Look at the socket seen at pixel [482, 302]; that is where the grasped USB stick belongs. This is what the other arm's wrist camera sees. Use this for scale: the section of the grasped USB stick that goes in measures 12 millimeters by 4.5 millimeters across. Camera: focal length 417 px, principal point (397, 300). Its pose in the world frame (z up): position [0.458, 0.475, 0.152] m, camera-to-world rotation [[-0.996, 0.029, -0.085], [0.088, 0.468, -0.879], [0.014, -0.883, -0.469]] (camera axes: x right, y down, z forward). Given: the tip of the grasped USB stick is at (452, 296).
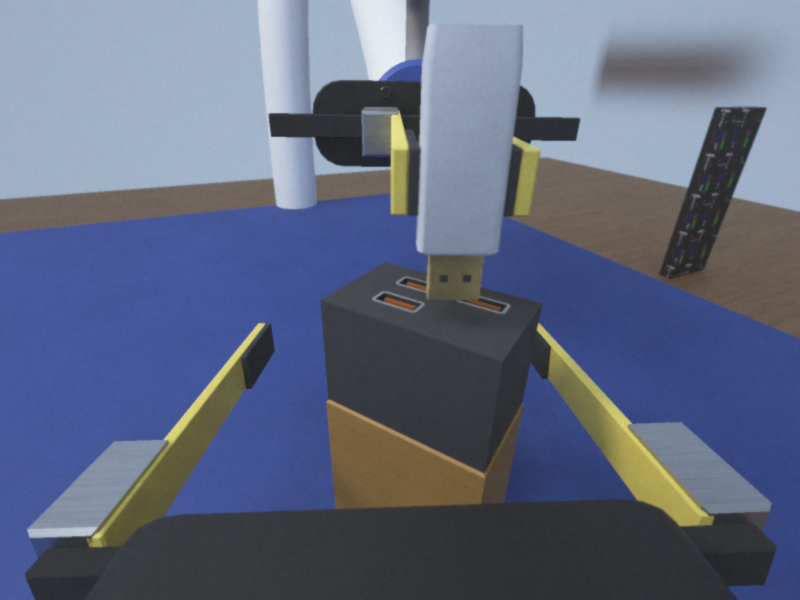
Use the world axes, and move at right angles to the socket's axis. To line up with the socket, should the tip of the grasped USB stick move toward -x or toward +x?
-x
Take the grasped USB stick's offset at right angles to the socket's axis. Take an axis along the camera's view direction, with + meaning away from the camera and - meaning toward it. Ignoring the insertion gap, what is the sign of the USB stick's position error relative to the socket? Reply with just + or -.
-
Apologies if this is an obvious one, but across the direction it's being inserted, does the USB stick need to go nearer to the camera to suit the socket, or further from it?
further
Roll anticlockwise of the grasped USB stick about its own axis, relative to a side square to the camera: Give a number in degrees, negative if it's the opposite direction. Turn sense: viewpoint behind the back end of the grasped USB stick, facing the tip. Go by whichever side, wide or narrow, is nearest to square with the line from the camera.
9
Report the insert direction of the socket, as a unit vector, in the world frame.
[0.00, 0.00, -1.00]
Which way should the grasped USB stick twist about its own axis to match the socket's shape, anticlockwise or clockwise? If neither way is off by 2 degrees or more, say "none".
Clockwise
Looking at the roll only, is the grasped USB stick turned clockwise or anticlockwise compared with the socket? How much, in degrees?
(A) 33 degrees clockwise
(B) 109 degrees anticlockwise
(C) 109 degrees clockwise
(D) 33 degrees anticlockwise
D
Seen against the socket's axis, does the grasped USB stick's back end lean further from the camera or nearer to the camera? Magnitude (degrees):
0 degrees
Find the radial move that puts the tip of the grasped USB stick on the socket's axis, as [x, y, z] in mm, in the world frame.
[-11.5, -11.5, 0.0]
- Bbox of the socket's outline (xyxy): [458, 293, 507, 312]
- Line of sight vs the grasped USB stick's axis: 63 degrees
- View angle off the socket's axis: 63 degrees
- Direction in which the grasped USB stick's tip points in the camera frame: [-0.01, 0.89, 0.47]
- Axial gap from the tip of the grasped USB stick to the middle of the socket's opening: 8 mm
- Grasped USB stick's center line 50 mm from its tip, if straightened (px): (473, 51)
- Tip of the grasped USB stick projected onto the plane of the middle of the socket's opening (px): (449, 326)
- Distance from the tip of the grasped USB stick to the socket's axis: 16 mm
